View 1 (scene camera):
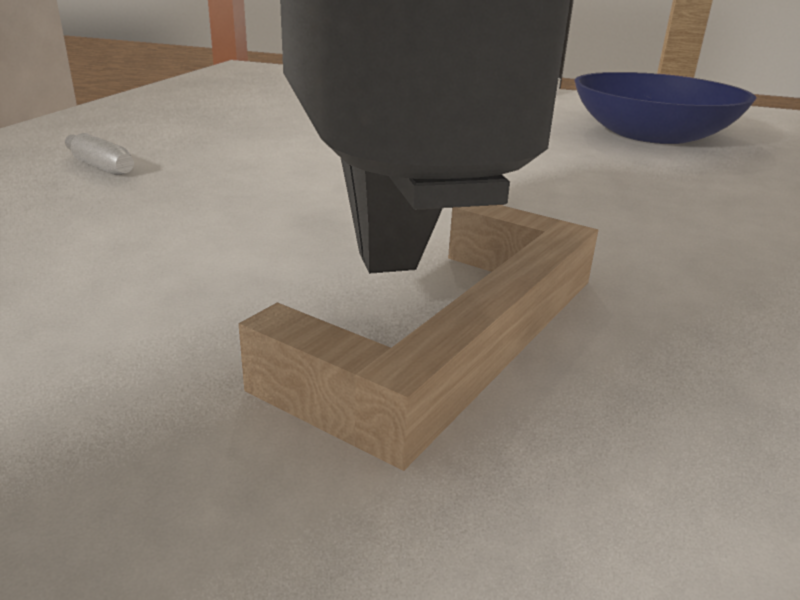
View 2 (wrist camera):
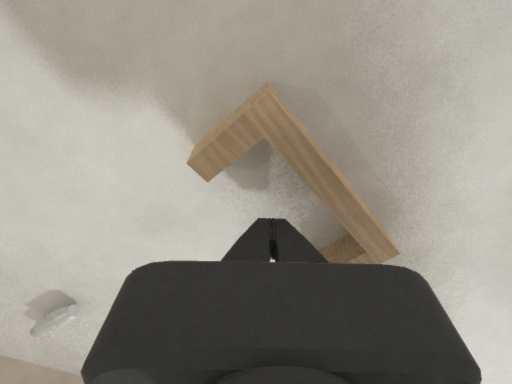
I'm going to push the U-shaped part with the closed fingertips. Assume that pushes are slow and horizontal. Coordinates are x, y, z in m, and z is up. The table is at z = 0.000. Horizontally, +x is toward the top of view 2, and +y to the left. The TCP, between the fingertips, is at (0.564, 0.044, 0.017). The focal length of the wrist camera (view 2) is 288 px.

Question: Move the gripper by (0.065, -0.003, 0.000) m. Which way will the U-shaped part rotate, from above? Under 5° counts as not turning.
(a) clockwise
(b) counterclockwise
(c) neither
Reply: a
